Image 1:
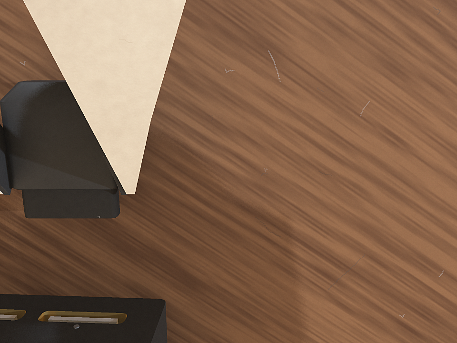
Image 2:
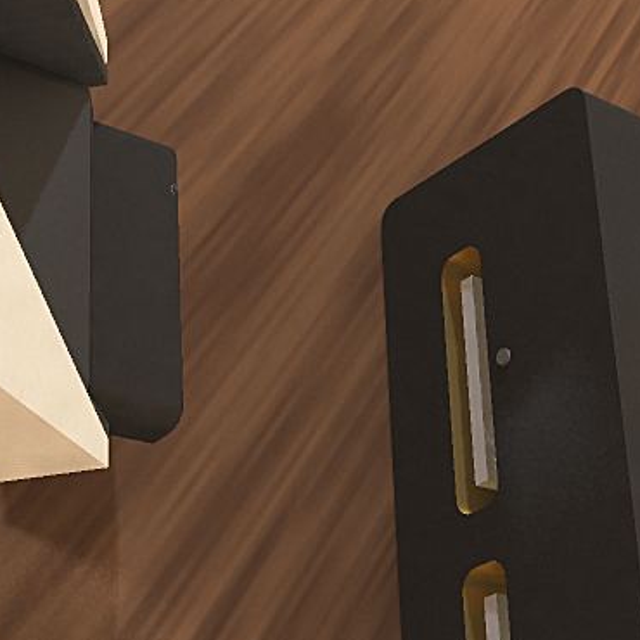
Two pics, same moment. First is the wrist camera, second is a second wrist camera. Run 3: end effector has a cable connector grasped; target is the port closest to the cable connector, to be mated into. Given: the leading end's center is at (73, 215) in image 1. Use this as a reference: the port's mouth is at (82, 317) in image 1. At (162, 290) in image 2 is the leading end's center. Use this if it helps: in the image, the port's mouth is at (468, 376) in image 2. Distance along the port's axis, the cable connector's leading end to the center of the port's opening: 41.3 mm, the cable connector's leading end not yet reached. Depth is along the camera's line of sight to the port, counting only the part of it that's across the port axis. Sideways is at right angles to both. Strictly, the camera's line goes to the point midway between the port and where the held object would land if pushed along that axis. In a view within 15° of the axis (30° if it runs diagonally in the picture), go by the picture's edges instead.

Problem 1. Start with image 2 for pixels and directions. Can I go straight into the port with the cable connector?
Not yet. Twist the cable connector 3.3 degrees clockwise, as seen from its back end. Then push it straight in.
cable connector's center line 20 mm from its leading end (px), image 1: (67, 160)
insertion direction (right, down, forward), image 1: [0.00, 0.96, 0.27]
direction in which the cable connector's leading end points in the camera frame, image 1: [0.00, 0.96, 0.27]
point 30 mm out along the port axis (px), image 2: (255, 317)
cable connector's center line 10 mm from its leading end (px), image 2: (73, 265)
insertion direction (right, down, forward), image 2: [0.70, 0.26, 0.67]
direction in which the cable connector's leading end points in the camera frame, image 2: [0.70, 0.26, 0.67]
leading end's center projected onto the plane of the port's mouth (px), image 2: (468, 375)
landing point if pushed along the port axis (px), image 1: (83, 317)
